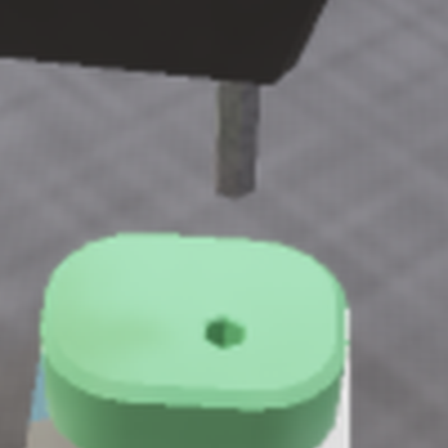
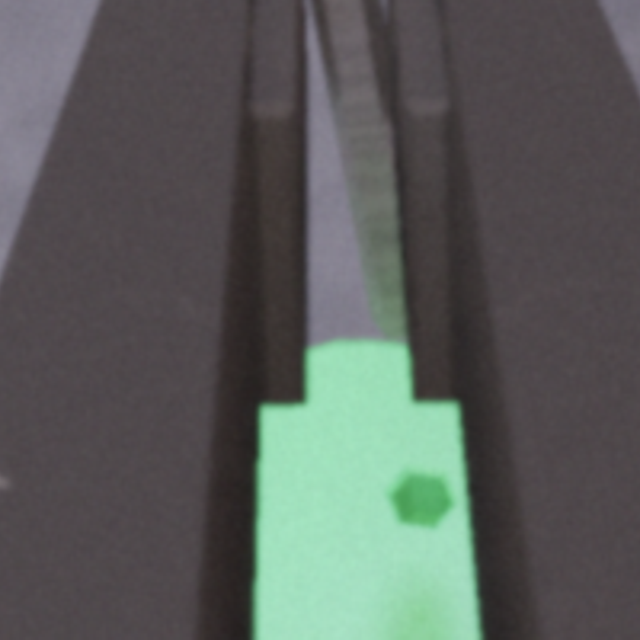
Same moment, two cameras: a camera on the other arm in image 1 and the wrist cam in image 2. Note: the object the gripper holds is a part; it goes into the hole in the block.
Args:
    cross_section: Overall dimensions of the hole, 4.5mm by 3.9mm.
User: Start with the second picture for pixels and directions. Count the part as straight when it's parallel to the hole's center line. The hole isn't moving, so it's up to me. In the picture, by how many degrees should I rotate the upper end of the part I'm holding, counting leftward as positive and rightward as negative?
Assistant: -3°
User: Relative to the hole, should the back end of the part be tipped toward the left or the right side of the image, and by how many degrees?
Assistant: Toward the right side, 3 degrees
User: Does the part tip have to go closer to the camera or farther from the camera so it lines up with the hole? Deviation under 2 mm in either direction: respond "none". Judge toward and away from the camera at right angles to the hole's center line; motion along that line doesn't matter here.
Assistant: none
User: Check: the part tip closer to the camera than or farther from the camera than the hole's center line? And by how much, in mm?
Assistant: 0.0 mm
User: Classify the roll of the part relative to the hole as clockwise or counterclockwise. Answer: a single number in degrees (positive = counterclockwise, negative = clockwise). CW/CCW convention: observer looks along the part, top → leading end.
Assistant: 11
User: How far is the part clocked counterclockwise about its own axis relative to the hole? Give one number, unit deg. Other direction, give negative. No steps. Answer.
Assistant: 11
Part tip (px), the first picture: (233, 187)
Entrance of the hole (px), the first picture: (225, 331)
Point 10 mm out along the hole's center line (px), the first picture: (229, 261)
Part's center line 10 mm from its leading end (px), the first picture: (237, 99)
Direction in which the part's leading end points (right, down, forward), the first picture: [-0.06, 0.66, 0.75]
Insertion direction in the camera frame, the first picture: [-0.07, 0.62, 0.79]
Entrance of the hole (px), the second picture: (421, 496)
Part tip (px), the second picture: (403, 317)
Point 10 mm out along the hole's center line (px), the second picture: (412, 408)
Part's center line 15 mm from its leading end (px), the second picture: (375, 163)
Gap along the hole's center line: 19.6 mm
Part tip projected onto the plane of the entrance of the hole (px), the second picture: (421, 496)
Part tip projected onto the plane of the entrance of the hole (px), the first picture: (224, 331)
